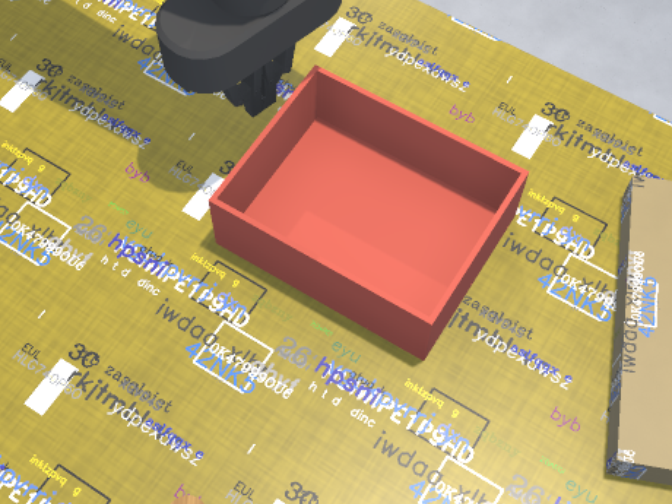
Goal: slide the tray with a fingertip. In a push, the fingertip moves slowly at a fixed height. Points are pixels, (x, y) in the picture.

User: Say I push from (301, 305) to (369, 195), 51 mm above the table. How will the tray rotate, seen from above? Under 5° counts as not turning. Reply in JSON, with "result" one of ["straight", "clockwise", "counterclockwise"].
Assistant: {"result": "straight"}
